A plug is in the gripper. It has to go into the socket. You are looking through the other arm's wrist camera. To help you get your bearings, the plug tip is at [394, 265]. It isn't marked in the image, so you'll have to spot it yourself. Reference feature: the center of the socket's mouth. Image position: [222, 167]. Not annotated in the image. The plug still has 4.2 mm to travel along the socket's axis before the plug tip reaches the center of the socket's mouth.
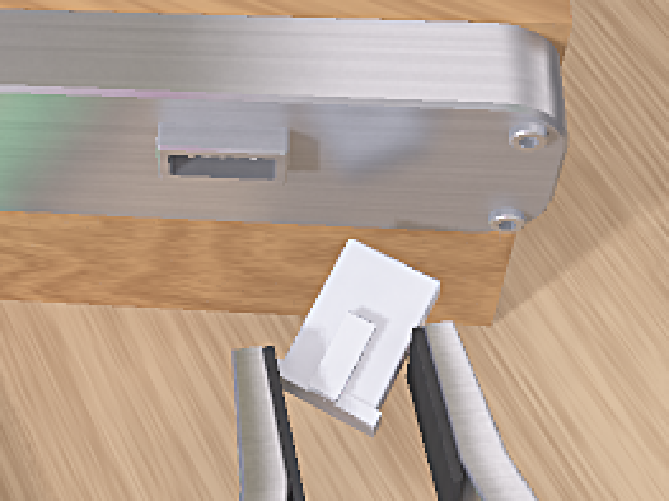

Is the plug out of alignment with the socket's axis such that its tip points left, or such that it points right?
right
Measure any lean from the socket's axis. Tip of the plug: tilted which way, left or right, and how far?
27° to the right
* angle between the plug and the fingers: 39°
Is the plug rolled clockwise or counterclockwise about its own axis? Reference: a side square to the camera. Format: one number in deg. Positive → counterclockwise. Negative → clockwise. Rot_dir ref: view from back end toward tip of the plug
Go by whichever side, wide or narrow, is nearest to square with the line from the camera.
8
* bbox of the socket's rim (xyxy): [168, 154, 276, 180]
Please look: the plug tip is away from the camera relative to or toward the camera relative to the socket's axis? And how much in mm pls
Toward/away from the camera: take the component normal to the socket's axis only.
16.9 mm away
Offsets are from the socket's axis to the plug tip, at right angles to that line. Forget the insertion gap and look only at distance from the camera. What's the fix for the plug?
Move it toward the camera.
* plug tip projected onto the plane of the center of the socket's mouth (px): [393, 236]
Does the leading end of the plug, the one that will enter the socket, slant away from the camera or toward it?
toward
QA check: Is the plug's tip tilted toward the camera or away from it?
The tip is tilted 6° toward the camera.
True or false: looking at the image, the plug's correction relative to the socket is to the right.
False
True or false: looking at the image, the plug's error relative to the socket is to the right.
True
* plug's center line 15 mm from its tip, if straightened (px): [398, 371]
